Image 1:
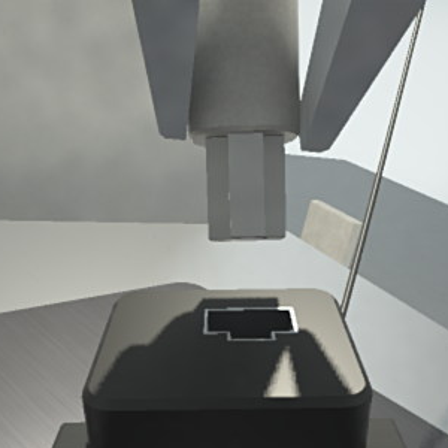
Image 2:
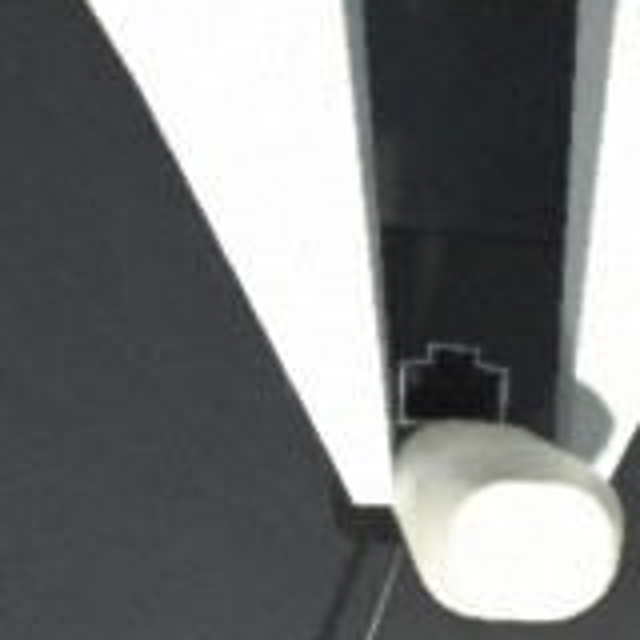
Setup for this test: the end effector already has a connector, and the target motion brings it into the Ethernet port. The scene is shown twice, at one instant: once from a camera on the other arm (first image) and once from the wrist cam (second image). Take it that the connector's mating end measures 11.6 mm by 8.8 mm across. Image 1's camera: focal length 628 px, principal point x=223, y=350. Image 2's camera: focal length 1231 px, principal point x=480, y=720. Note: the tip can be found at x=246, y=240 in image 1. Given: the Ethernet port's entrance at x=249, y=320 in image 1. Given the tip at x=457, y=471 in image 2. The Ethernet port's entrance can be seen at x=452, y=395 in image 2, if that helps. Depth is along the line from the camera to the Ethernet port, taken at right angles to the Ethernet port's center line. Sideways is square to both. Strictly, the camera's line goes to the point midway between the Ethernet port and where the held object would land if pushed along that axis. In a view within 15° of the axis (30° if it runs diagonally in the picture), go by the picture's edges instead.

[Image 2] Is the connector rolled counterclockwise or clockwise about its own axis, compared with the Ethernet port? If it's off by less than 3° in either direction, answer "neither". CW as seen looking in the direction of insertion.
neither

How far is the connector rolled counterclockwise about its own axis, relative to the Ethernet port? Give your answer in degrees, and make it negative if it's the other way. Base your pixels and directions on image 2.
0

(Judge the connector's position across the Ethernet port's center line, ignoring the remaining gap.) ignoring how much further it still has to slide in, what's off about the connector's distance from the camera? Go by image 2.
it's too close

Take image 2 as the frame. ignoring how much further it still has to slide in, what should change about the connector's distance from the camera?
make it farther

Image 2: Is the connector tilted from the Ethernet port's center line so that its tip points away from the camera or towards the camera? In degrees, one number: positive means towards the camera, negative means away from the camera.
-20

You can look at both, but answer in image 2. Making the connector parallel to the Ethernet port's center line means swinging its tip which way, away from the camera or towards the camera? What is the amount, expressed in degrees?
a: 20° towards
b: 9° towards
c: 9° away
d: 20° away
a
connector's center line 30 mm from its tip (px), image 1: x=241, y=35
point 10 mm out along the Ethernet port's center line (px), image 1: x=250, y=254
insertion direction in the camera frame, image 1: [0.02, 0.88, 0.48]
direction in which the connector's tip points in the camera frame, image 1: [0.03, 0.99, 0.12]
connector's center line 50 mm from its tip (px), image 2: x=525, y=543
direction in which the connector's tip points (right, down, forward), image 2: [-0.12, -0.30, 0.94]
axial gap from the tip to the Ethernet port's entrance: 8.1 mm
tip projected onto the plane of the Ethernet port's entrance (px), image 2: x=449, y=488
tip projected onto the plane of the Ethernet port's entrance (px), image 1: x=246, y=288

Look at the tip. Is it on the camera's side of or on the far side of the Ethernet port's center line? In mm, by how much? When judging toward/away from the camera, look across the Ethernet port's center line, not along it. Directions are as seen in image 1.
far side, 11.7 mm
